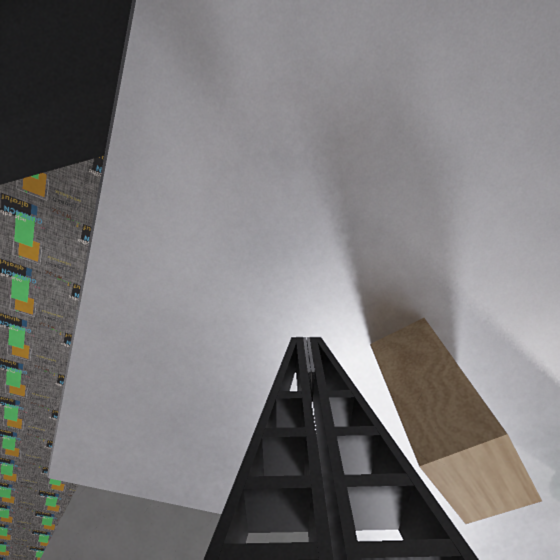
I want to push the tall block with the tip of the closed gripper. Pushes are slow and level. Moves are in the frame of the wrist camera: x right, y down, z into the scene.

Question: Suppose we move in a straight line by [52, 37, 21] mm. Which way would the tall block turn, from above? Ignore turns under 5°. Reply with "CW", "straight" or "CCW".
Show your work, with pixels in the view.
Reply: The push goes from [305, 351] to [425, 427].
In the view, it goes mostly right.
The center of mass is at [442, 411]. Projected to the push's height, it's at [461, 445].
The push's line passes through the center of mass.
Pushing right, through the center of mass, slides it with almost no turn.
Answer: straight

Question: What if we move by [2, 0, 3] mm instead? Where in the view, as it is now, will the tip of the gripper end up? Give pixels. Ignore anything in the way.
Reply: [309, 349]

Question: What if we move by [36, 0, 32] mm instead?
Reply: [378, 335]

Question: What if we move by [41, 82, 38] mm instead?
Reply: [385, 506]

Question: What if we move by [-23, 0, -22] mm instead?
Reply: [231, 369]

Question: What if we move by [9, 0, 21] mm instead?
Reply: [323, 340]

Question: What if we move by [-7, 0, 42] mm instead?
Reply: [283, 331]

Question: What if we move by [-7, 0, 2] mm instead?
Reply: [284, 350]
